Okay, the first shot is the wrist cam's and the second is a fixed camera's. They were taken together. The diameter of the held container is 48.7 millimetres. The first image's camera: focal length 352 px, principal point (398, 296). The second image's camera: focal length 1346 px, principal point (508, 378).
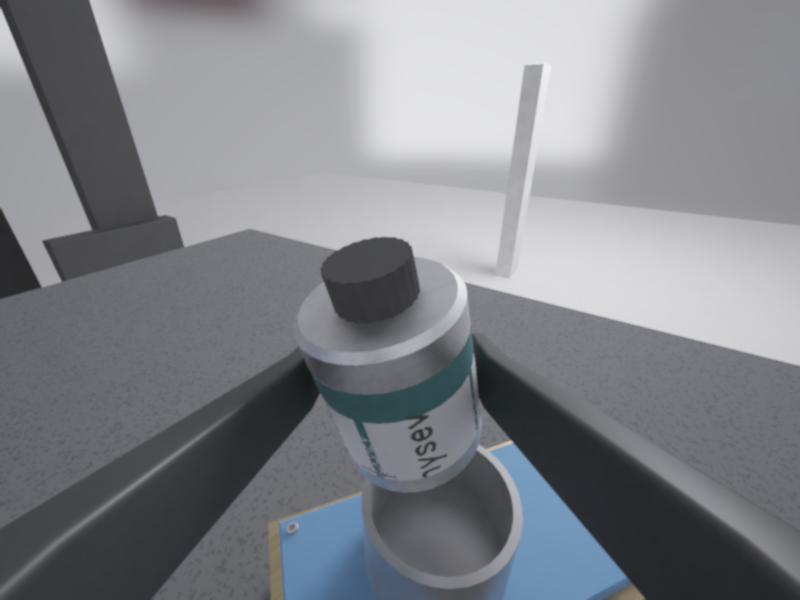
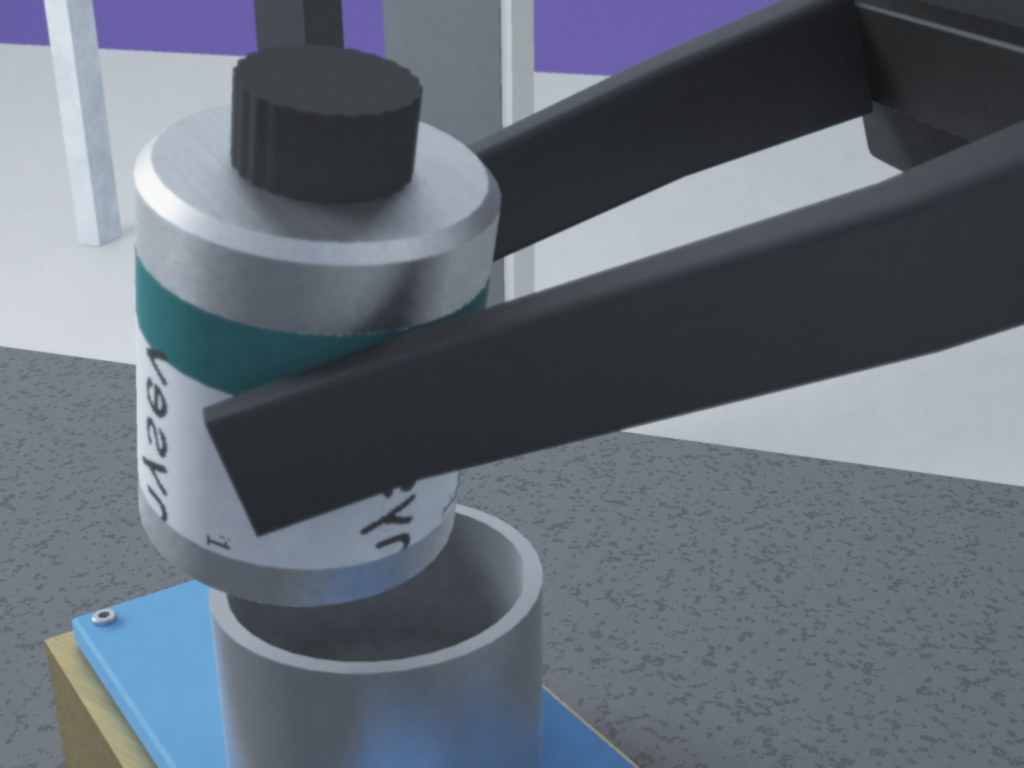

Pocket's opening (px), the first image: (440, 494)
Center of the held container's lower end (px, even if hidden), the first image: (414, 427)
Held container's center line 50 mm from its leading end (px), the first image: (384, 321)
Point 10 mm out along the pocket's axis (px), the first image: (441, 476)
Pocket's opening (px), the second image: (377, 575)
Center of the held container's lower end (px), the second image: (299, 508)
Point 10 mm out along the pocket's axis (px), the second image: (374, 523)
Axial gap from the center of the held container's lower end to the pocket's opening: 19.7 mm
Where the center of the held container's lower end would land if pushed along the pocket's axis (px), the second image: (308, 614)
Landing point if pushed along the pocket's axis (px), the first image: (413, 463)

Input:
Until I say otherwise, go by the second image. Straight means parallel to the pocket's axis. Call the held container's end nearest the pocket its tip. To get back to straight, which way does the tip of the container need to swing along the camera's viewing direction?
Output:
Toward the camera

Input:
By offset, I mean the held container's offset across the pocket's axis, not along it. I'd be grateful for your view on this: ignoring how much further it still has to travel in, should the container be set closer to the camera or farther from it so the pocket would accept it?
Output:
farther

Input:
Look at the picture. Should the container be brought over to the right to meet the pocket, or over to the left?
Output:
right

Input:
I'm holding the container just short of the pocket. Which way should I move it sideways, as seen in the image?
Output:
Right.

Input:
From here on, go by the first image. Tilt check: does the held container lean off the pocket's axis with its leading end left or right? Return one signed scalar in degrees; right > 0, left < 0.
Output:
11

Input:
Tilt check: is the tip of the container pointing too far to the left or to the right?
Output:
right
